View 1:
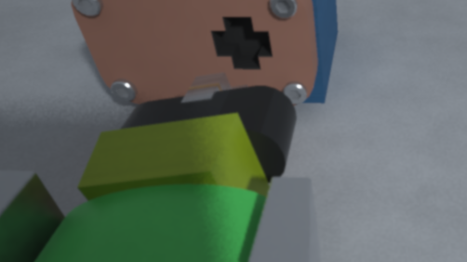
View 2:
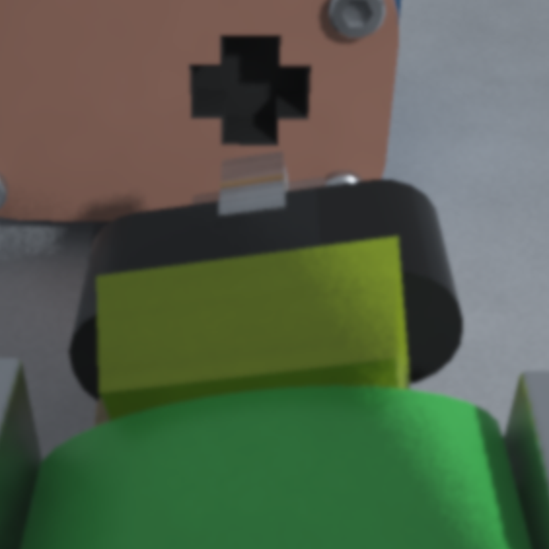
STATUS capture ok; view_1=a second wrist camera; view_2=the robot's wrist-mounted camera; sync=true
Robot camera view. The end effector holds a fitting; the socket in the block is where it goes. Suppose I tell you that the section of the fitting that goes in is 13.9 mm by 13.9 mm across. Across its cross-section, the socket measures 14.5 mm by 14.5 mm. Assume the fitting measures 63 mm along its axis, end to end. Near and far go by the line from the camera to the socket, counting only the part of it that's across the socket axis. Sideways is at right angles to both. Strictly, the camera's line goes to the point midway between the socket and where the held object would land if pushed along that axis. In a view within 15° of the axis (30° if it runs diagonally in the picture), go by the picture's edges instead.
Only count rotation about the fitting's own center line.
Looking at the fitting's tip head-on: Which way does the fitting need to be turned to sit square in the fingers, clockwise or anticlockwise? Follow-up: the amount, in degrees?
10° anticlockwise
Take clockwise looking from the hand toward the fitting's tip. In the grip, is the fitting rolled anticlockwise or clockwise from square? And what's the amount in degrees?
10° anticlockwise
